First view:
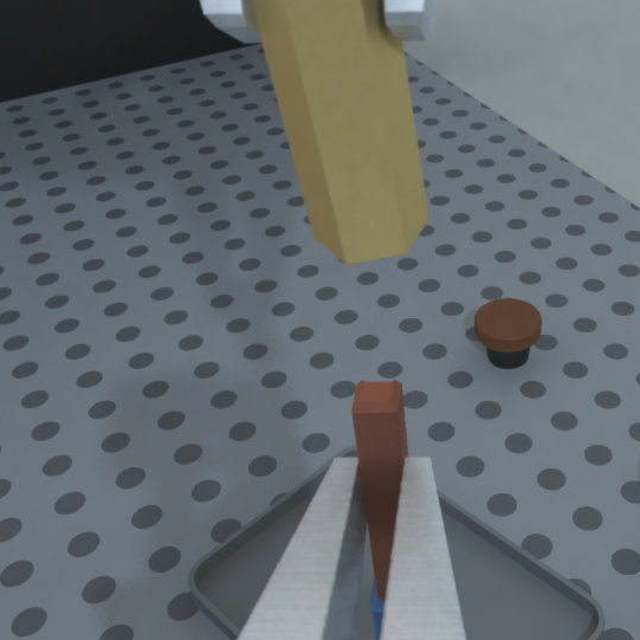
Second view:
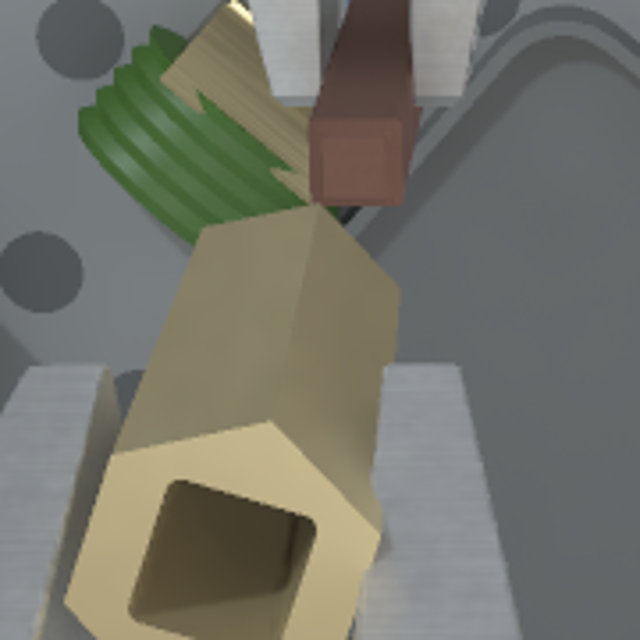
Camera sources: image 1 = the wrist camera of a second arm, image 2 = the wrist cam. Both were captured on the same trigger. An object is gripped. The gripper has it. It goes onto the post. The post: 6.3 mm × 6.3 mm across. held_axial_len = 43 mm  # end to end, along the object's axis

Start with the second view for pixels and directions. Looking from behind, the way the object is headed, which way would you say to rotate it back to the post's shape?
Counterclockwise.
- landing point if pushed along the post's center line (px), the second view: [328, 166]
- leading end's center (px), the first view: [372, 230]
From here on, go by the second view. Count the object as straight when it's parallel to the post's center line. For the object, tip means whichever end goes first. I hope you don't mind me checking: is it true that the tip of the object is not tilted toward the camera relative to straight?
Yes
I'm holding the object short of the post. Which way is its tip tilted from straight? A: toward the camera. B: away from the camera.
B
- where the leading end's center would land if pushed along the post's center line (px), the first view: [389, 391]
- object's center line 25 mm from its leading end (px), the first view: [331, 34]
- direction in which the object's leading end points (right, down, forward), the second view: [-0.07, -0.16, 0.98]
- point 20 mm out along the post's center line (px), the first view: [362, 267]
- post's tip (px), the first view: [376, 391]
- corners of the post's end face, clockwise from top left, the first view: [359, 379], [397, 378], [393, 403], [354, 403]
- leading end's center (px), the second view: [284, 311]
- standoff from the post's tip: 25 mm
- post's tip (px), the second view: [354, 167]
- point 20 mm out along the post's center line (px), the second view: [323, 279]
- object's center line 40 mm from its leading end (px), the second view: [227, 549]
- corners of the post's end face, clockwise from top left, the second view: [314, 131], [391, 131], [393, 203], [316, 204]
